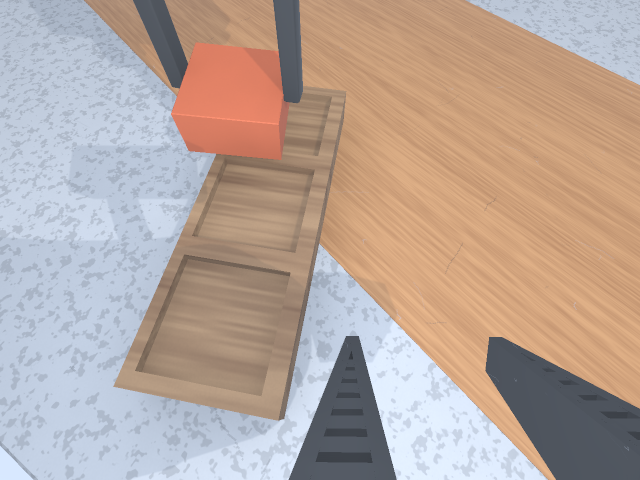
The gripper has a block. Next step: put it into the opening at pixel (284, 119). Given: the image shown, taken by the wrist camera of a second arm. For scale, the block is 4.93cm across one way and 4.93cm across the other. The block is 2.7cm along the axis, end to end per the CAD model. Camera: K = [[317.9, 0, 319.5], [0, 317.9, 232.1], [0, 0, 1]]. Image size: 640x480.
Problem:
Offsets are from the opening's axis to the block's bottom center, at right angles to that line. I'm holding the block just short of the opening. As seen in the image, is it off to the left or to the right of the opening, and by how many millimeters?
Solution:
To the left, 23.6 mm
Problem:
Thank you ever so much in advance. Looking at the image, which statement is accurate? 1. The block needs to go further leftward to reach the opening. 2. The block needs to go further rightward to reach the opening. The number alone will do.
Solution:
2
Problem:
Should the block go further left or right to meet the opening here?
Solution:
right
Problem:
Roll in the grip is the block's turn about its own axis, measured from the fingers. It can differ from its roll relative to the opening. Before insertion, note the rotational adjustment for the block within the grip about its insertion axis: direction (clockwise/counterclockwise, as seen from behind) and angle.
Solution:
Clockwise, 6°
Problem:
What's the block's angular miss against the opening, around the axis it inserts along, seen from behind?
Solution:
6 degrees counterclockwise
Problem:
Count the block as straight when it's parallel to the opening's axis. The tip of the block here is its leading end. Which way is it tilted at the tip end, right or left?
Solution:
left
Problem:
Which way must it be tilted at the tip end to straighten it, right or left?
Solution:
right
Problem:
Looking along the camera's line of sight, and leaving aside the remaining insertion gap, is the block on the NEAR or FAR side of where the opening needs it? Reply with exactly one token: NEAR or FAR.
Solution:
NEAR
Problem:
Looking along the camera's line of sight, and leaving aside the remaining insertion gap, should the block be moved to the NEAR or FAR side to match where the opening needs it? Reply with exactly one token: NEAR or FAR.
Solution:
FAR
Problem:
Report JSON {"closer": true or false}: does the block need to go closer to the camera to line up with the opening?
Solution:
{"closer": false}
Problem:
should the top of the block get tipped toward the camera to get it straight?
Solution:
no
